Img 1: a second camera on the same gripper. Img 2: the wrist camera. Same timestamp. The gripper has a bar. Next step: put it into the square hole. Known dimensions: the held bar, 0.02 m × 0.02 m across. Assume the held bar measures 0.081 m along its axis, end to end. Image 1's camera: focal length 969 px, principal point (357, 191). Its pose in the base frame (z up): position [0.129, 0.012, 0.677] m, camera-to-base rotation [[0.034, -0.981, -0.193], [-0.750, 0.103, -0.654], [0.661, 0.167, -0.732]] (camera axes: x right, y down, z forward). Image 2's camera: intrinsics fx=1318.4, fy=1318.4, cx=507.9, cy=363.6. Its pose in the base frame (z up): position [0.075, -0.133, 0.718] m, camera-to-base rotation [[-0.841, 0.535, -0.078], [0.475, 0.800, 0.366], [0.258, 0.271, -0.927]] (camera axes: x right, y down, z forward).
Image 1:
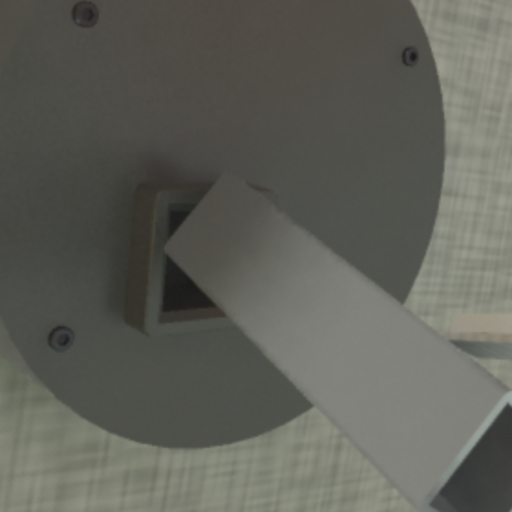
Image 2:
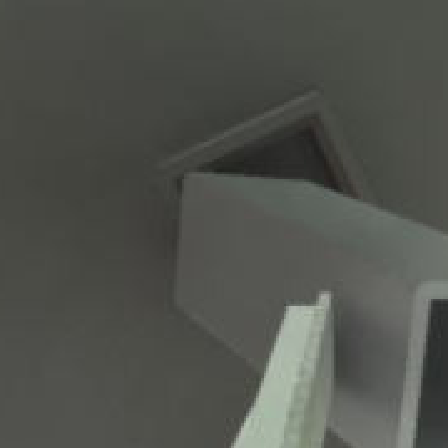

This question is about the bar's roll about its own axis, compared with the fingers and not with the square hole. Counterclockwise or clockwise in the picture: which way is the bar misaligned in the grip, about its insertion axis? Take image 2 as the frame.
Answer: clockwise

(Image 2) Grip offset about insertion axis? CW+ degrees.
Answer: +8°

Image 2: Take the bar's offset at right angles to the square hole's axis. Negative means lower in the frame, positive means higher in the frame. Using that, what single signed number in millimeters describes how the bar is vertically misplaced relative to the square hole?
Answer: -3.1 mm

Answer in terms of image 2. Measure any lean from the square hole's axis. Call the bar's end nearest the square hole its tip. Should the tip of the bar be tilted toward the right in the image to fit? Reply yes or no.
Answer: yes

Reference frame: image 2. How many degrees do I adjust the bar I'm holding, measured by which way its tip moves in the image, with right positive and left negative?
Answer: 13°

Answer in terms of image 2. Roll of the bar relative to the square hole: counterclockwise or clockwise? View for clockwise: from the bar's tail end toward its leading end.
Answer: clockwise

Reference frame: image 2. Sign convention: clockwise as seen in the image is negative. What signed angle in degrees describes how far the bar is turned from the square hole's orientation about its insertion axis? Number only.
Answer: -32
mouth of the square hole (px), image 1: (214, 261)
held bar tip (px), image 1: (227, 234)
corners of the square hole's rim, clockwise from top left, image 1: (175, 212), (259, 211), (250, 306), (166, 314)
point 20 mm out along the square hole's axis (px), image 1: (273, 284)
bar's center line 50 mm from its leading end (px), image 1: (368, 359)
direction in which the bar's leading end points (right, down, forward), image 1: [-0.55, -0.37, 0.75]
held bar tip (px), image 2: (245, 243)
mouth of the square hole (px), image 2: (280, 216)
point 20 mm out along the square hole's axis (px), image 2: (295, 240)
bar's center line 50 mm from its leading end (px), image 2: (374, 316)
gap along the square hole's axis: 4.4 mm
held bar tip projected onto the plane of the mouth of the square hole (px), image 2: (243, 238)
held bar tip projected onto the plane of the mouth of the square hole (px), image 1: (215, 229)

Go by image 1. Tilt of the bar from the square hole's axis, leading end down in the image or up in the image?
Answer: up

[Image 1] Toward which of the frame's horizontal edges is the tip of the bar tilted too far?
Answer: Toward the top edge
